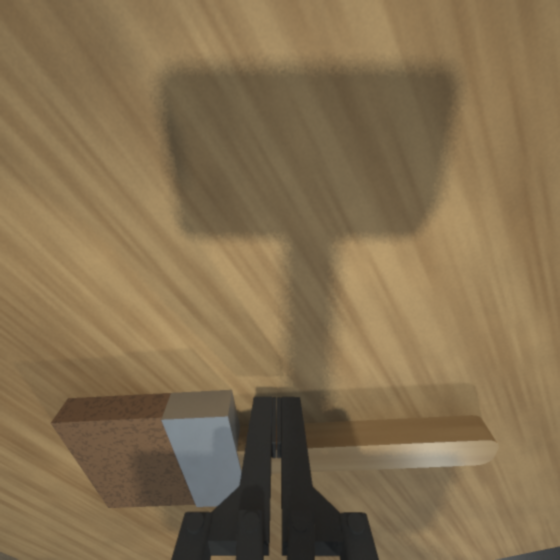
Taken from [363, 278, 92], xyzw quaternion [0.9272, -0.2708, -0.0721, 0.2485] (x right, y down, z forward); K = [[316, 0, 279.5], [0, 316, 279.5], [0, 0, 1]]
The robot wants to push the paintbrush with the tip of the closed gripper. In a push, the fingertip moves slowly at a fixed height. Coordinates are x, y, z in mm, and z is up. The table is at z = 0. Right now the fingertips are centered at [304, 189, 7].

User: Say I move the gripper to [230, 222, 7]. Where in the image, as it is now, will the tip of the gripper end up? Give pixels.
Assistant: [86, 424]

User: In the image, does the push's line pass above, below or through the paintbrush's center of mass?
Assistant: Above it

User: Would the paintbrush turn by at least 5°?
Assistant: Yes

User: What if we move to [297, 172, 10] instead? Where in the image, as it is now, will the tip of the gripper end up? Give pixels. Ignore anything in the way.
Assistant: [285, 440]

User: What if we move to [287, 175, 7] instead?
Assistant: [260, 437]
